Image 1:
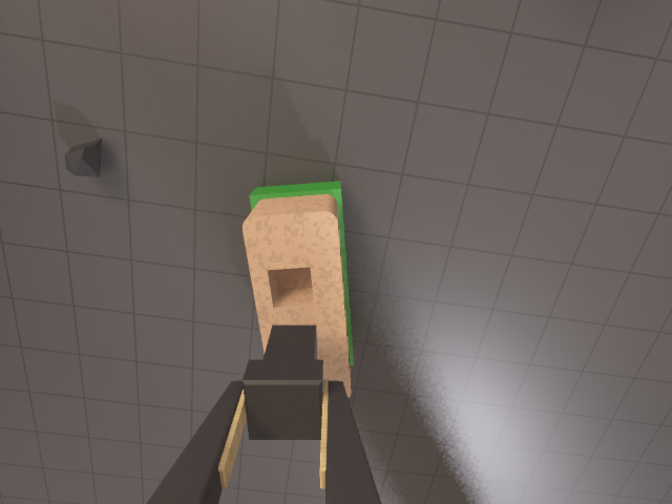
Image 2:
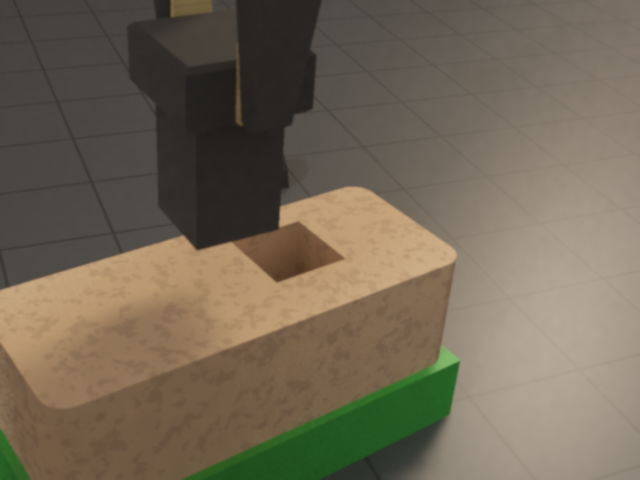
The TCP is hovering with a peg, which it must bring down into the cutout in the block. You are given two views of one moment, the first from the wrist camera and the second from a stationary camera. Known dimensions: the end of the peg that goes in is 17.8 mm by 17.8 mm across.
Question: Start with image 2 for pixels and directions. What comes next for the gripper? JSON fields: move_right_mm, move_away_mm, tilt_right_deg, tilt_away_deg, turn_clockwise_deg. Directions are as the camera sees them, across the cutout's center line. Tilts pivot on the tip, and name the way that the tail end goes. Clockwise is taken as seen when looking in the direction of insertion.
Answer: {"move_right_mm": 14.8, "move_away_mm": 11.1, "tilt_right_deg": 0, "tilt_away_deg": 0, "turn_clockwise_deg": -4}
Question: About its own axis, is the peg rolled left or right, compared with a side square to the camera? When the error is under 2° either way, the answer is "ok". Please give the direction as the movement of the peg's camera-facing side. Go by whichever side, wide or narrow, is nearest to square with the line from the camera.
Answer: Right
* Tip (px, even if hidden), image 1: (295, 342)
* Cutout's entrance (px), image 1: (291, 287)
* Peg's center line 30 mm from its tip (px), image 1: (286, 394)
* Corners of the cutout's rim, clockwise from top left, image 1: (267, 270), (310, 267), (314, 304), (273, 307)
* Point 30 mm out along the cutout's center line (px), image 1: (282, 326)
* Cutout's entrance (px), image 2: (288, 250)
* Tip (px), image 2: (218, 220)
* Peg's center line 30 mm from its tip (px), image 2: (219, 78)
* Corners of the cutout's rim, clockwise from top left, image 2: (231, 242), (298, 221), (346, 258), (276, 283)
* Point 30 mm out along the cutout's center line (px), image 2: (295, 125)
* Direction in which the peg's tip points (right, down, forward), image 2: [-0.07, 0.84, 0.53]
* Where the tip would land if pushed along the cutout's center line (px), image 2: (217, 276)
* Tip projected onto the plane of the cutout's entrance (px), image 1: (298, 324)
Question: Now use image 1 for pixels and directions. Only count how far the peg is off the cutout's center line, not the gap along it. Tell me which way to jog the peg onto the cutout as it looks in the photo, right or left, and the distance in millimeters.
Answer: Left, 6.1 millimeters
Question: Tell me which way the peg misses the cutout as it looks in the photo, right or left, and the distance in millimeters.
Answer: Right, 6.1 millimeters
